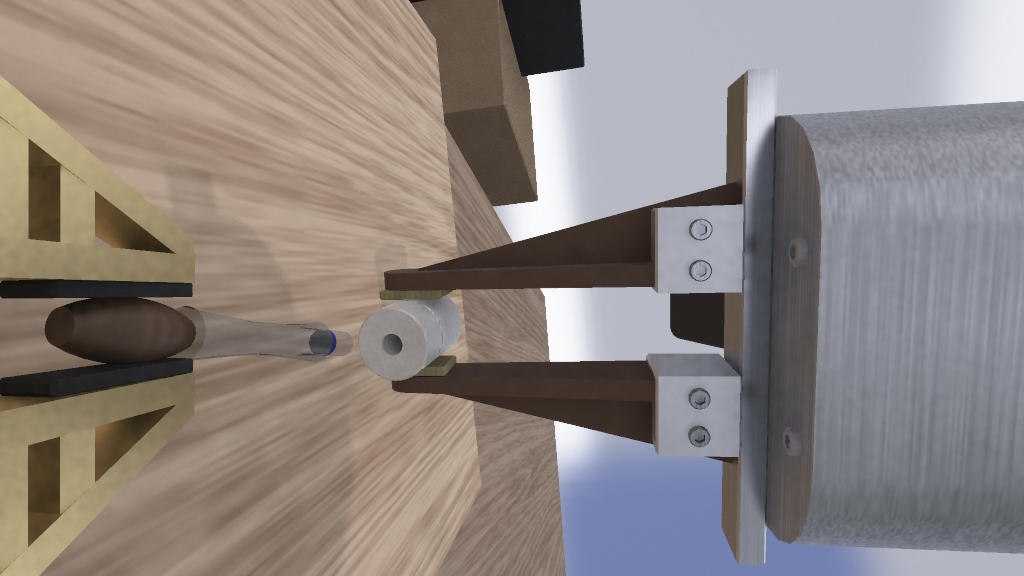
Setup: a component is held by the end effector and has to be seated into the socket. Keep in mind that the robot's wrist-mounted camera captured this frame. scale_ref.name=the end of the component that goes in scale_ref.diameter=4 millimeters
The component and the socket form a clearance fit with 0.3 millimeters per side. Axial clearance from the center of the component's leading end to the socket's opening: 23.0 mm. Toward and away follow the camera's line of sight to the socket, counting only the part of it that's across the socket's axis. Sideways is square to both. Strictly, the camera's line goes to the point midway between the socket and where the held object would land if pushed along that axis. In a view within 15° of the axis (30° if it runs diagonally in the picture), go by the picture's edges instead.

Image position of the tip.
(342, 343)
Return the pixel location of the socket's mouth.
(392, 344)
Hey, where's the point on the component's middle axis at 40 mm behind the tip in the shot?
(91, 328)
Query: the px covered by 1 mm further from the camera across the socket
4.5
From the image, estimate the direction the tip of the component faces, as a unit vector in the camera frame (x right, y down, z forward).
[0.26, 0.13, 0.96]
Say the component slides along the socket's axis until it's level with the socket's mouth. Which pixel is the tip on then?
(400, 316)
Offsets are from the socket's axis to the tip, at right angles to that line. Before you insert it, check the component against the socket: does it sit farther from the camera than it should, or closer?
Closer
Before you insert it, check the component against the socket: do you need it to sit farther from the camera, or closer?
Farther
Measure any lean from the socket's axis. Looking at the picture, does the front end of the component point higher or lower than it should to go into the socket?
lower
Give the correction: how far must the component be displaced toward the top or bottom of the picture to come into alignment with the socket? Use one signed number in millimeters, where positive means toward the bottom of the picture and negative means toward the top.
+4 mm
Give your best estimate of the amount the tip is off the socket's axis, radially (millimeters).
6 mm
